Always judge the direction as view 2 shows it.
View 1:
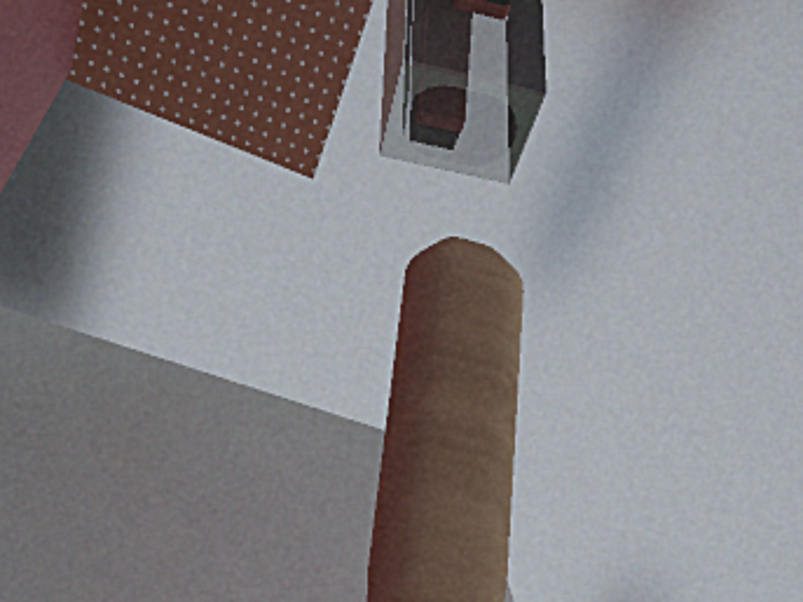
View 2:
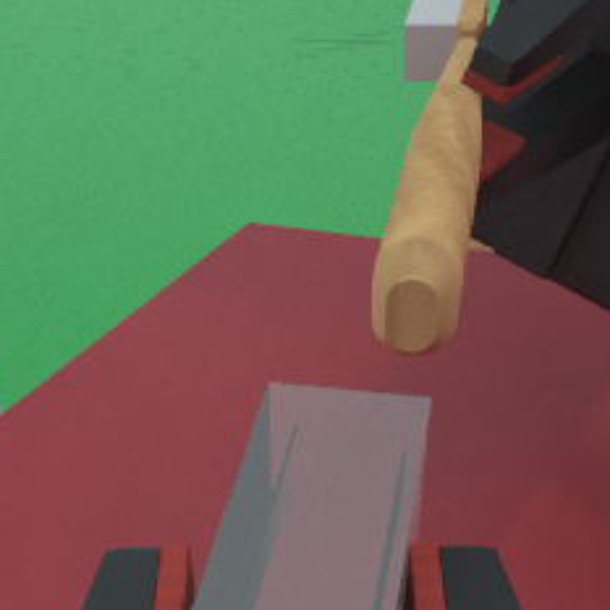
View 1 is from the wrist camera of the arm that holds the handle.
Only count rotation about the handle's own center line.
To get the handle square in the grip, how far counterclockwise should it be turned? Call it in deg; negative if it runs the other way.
-17
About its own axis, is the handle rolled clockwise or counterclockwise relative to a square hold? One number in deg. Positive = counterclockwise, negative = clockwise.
17
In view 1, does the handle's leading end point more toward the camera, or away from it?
away
